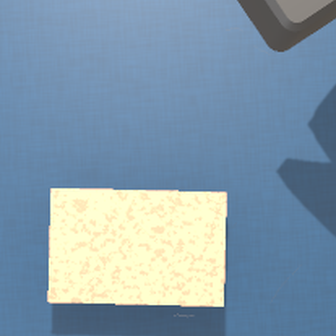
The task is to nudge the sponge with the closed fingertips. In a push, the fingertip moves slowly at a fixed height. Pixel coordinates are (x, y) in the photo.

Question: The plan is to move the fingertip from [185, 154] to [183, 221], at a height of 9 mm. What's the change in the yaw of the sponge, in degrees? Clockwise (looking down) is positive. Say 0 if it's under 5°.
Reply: 16
